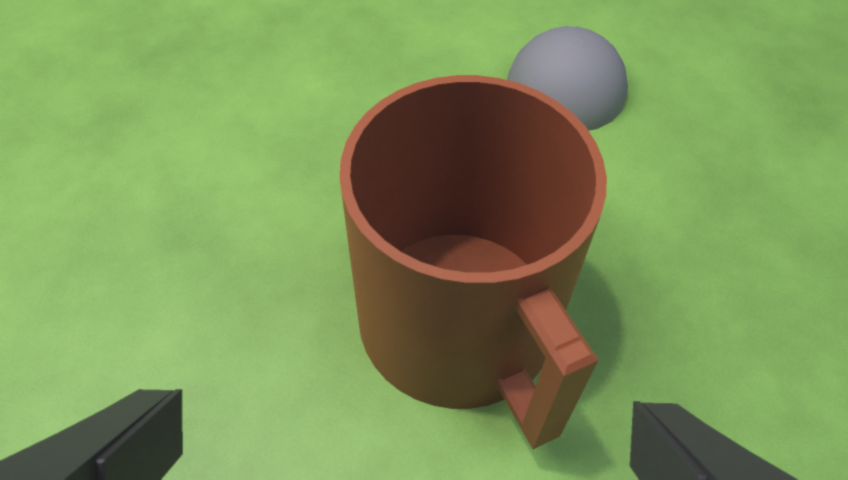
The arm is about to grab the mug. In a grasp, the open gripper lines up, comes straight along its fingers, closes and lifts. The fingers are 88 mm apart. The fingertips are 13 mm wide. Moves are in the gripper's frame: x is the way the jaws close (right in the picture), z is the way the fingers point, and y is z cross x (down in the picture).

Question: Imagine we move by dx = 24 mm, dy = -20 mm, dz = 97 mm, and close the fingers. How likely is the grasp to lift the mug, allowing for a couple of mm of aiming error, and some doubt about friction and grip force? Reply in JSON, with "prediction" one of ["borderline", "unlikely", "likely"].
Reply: {"prediction": "borderline"}

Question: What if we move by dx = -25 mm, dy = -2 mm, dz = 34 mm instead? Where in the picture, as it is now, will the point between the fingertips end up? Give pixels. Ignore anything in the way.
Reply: (307, 367)

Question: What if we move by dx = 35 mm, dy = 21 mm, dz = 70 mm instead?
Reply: (529, 414)

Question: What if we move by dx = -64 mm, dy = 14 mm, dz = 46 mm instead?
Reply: (168, 408)
